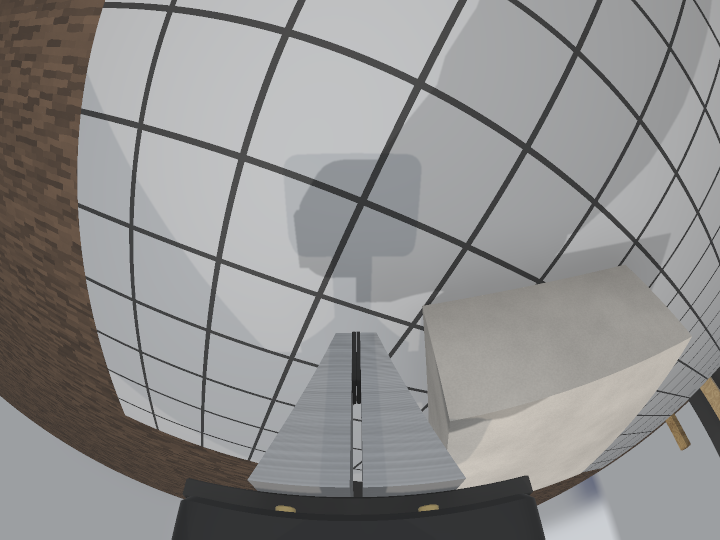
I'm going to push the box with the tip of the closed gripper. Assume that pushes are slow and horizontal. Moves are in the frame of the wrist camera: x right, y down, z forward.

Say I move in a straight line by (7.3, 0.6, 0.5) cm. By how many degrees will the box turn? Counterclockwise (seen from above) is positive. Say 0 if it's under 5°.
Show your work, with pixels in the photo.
The push goes from (356, 344) to (515, 349).
In the photo, it goes mostly right.
The center of mass is at (530, 419). Projected to the push's height, it's at (528, 413).
The push's line passes above the center of mass.
Pushing right, above the center of mass, turns it clockwise.
Answer: -23
